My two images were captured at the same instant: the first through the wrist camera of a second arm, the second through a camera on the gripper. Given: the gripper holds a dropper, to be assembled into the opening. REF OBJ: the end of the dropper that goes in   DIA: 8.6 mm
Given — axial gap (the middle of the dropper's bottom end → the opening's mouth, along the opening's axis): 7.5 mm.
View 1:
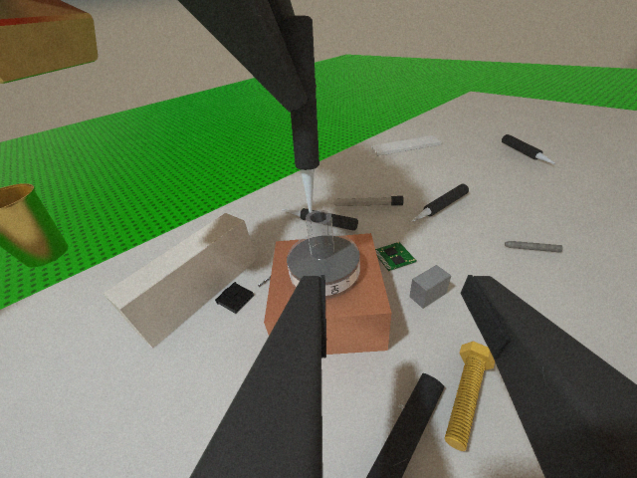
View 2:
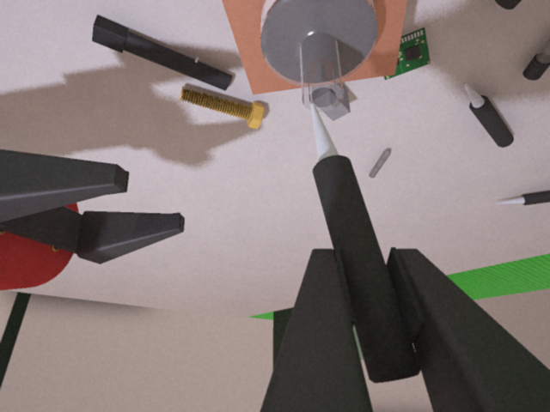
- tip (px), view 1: (310, 212)
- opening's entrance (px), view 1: (318, 217)
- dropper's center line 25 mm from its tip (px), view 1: (307, 173)
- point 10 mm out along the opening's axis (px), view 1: (316, 204)
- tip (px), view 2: (312, 105)
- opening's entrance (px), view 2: (322, 97)
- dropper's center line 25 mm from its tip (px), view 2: (328, 155)
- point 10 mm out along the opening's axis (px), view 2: (324, 116)
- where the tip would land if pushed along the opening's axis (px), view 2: (311, 91)
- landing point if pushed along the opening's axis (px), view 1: (311, 221)
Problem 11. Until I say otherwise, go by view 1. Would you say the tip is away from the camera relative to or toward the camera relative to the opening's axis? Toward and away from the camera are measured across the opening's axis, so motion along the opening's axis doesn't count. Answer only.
toward
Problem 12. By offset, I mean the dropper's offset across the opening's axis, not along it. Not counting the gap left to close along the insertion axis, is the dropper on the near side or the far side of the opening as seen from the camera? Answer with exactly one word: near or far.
near
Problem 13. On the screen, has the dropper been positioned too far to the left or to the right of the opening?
It has been positioned too far to the left.
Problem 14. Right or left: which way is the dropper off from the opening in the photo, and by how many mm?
Left, 4.7 mm
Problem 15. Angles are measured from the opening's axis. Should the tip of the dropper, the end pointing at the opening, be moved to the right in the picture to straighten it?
Yes
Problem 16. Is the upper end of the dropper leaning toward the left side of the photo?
No
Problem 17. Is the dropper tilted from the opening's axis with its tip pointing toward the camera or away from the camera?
toward
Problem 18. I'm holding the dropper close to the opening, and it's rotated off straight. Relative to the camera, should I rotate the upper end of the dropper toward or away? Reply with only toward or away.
toward
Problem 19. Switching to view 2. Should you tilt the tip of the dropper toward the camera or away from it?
away
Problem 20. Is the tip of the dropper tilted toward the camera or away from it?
toward
